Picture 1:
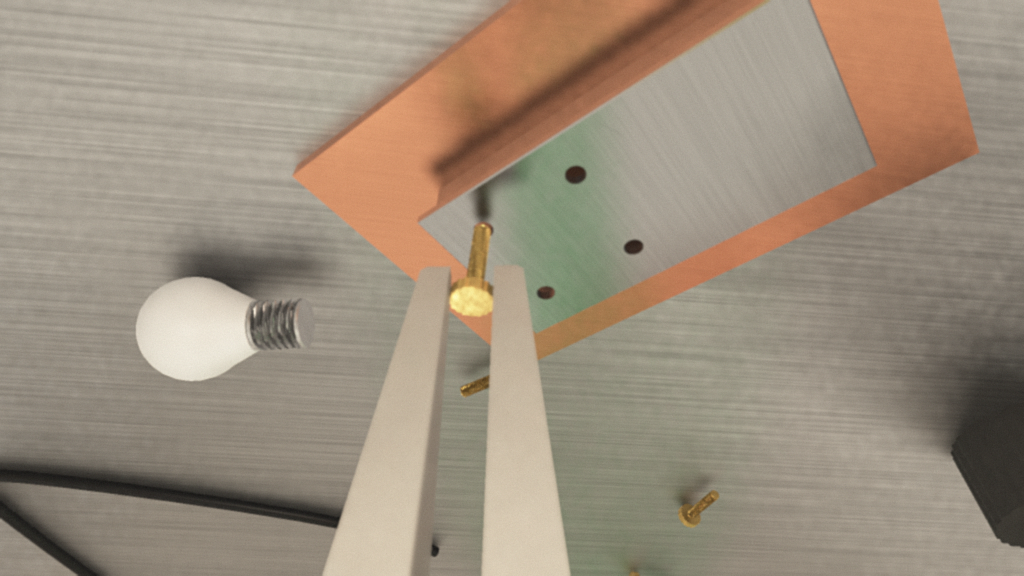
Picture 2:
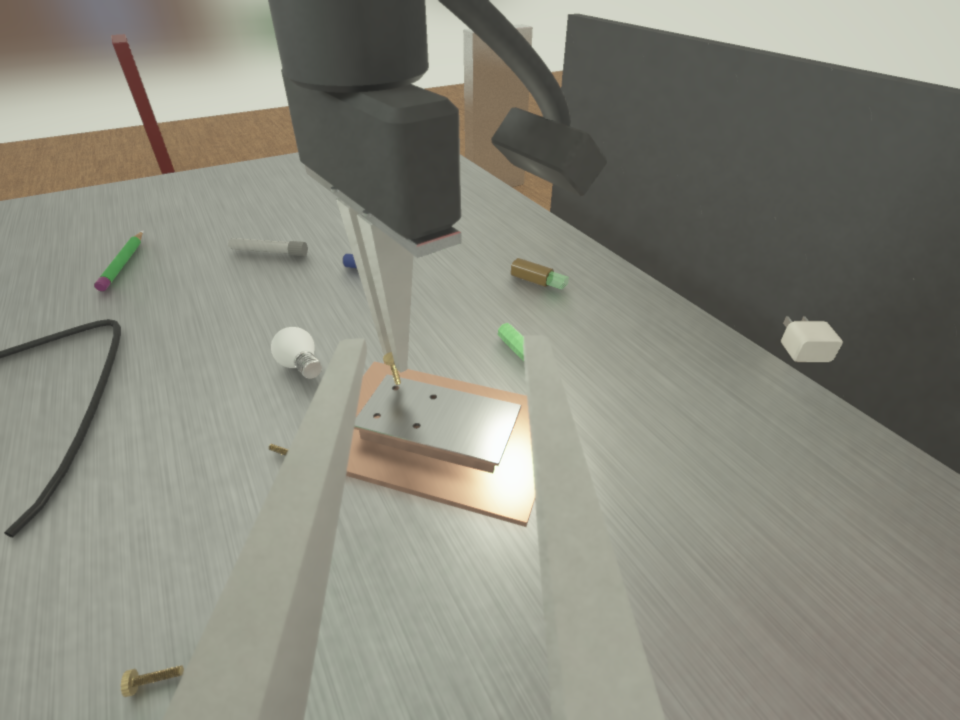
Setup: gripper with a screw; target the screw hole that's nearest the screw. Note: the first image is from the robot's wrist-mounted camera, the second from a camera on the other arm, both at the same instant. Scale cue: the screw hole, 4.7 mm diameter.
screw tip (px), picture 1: (482, 230)
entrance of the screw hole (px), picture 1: (483, 230)
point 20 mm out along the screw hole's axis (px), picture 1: (480, 290)
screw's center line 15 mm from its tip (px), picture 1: (475, 280)
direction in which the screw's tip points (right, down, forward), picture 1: [0.07, -0.76, 0.65]
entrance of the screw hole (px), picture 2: (395, 387)
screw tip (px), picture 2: (398, 382)
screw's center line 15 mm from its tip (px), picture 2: (392, 364)
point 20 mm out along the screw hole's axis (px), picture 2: (392, 363)
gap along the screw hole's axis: 3 mm
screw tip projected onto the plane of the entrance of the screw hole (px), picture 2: (398, 386)
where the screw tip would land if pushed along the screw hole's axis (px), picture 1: (482, 222)

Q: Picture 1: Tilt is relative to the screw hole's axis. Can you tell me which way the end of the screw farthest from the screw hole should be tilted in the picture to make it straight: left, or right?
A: Right

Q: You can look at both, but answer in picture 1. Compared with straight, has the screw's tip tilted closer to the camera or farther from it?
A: Closer to the camera.

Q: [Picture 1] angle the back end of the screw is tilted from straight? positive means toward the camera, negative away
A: -6°

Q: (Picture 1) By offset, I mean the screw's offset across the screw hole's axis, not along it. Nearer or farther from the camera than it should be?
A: nearer

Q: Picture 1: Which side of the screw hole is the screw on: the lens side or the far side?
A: the lens side

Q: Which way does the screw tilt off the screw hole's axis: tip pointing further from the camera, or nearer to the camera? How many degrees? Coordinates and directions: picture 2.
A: nearer, 2 degrees

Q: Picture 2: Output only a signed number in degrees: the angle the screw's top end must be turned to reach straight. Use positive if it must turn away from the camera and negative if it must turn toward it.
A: -2

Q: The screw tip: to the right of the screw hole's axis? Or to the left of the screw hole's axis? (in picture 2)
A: right

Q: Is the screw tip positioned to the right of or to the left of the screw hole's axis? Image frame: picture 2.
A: right
